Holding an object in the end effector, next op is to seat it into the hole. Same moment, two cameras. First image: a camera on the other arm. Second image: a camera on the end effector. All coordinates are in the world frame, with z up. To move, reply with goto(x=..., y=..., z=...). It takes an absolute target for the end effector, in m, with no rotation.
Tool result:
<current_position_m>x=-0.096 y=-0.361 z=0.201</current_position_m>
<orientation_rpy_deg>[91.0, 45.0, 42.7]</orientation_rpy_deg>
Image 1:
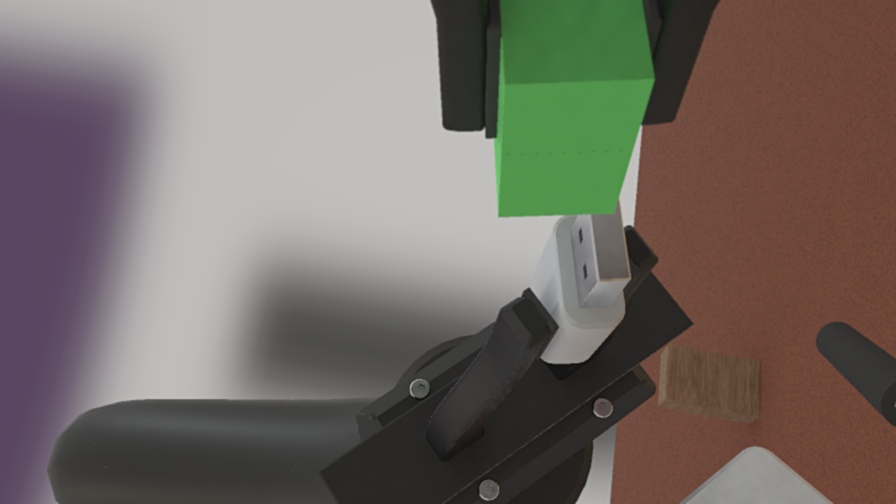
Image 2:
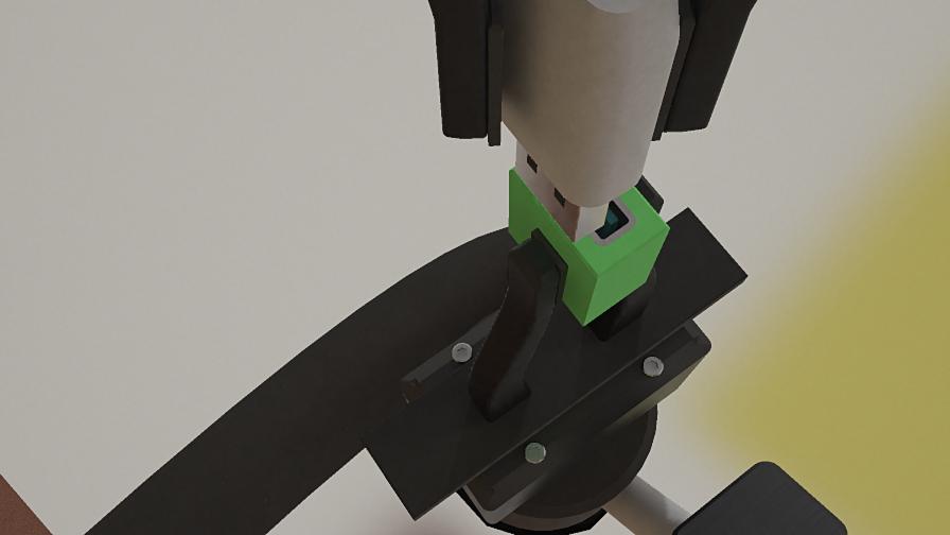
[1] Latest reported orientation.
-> [91.0, 45.0, 42.7]

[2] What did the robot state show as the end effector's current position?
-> x=-0.096 y=-0.361 z=0.201
